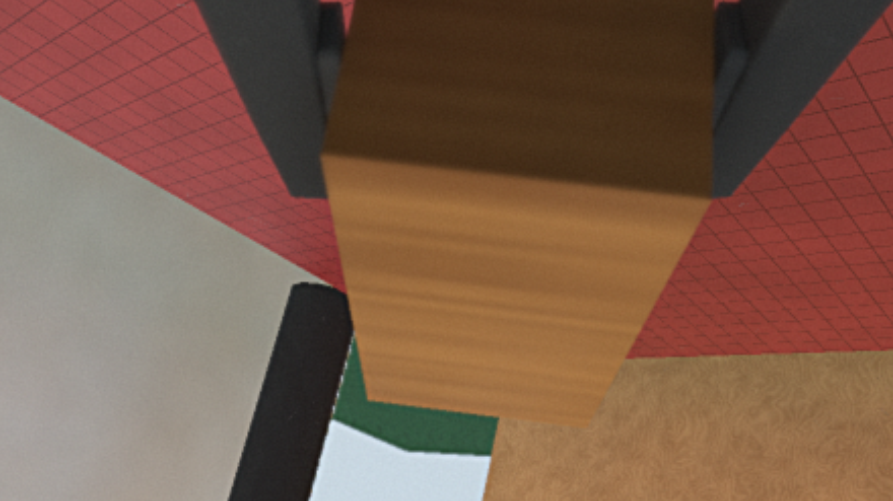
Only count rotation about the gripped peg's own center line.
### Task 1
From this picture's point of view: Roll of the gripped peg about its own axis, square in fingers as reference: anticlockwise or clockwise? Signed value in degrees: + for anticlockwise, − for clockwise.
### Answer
-7.8
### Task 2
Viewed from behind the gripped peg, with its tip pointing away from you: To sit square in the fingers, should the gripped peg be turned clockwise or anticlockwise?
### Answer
anticlockwise
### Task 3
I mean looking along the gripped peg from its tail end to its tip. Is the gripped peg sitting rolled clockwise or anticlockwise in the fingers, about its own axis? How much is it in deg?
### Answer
7.8° clockwise
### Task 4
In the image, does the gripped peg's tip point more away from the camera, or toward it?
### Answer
away
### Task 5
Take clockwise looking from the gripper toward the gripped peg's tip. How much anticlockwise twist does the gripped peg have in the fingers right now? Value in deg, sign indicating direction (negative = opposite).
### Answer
-7.8
